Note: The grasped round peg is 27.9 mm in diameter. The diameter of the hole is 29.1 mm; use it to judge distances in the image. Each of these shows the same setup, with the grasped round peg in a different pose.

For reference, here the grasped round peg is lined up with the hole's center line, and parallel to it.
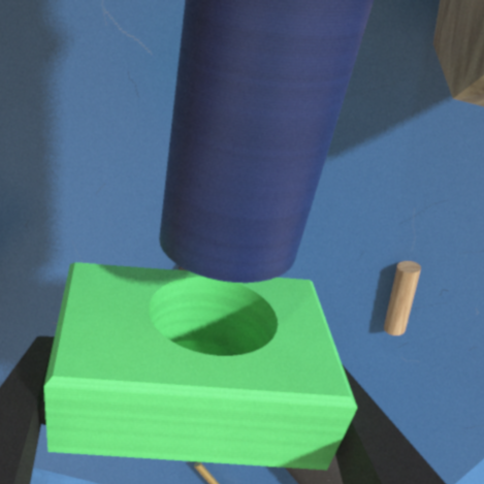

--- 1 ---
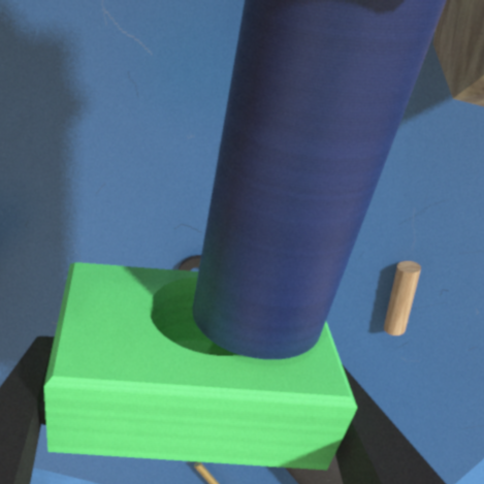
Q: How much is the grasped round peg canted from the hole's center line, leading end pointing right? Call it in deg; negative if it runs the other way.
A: 0

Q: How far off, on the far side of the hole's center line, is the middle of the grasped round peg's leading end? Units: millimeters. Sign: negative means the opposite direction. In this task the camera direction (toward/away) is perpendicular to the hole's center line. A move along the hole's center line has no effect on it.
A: -1.9

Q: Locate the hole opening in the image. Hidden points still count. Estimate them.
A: (213, 313)

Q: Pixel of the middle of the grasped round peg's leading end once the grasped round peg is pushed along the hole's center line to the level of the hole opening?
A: (253, 327)

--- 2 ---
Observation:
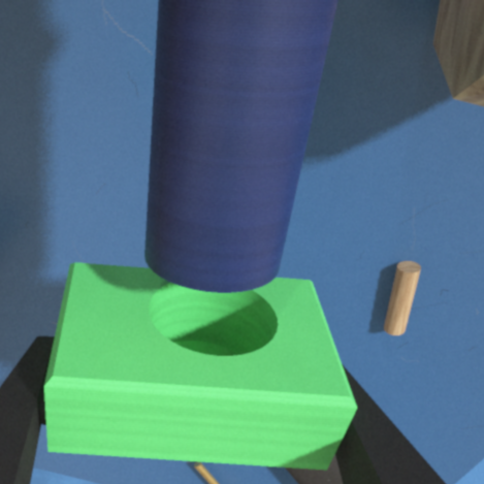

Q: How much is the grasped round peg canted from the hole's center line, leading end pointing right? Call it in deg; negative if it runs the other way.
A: 3

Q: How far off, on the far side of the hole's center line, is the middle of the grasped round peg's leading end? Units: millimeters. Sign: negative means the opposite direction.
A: -0.8

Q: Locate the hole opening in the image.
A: (213, 313)

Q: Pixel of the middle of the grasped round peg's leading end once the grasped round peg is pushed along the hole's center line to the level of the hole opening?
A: (201, 313)

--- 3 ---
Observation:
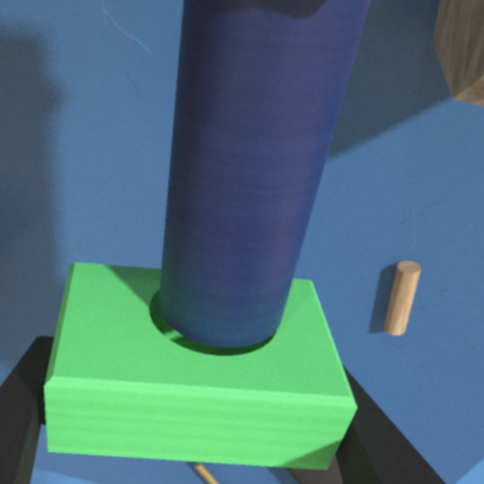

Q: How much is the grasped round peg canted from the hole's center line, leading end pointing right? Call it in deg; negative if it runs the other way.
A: 1

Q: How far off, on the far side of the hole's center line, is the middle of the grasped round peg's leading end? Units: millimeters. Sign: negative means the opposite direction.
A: 1.8

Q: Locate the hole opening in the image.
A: (213, 313)

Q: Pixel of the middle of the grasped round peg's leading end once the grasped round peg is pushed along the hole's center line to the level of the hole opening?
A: (219, 309)

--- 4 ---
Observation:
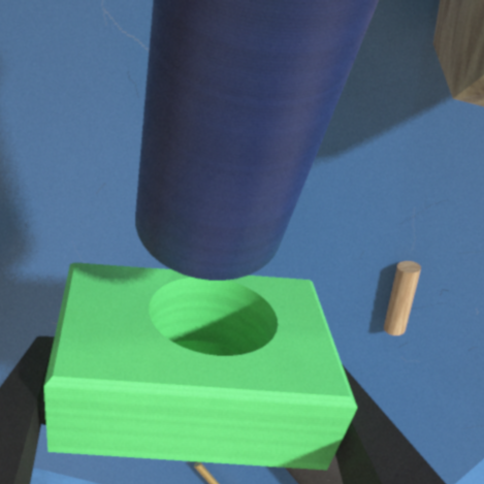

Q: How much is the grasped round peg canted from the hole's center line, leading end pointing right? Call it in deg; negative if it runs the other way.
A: -3

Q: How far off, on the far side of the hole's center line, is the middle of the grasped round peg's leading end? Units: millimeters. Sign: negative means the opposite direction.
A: -5.7

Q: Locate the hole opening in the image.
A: (213, 313)

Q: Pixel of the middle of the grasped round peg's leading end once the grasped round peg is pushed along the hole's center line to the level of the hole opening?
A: (191, 324)
